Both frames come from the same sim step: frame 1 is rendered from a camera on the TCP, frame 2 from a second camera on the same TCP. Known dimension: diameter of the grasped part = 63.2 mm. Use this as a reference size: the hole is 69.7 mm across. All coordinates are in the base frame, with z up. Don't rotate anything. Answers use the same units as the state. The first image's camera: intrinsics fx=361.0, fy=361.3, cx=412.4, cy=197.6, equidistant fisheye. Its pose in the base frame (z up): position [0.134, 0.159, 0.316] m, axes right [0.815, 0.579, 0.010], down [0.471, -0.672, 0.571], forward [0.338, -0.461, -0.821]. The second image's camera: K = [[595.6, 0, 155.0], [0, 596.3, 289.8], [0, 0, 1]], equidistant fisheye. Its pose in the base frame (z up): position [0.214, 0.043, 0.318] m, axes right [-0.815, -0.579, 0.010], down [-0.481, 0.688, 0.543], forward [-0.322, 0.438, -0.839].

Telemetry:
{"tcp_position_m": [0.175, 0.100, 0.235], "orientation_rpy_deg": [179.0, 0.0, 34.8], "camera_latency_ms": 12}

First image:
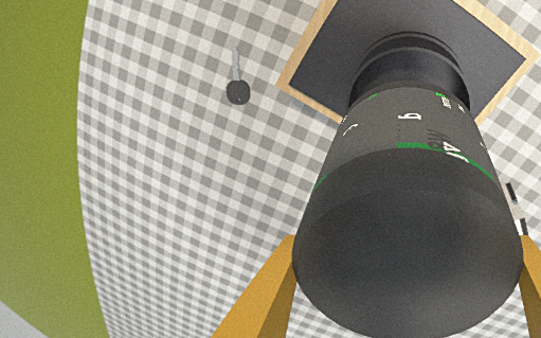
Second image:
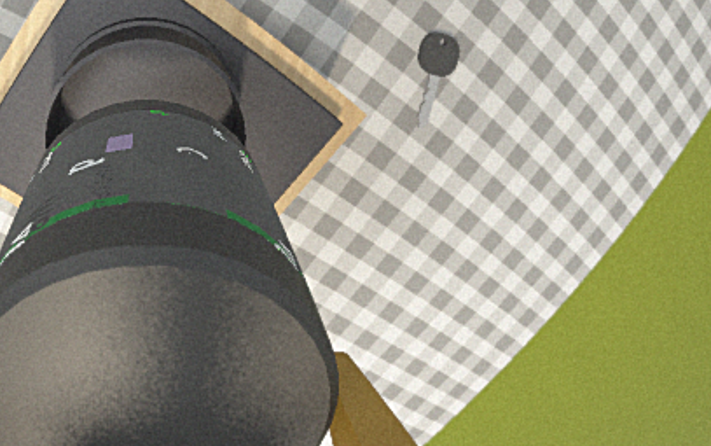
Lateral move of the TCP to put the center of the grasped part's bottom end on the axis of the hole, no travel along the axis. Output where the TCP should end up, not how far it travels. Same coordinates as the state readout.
[0.176, 0.099, 0.235]
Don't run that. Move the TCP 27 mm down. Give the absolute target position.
[0.175, 0.100, 0.208]
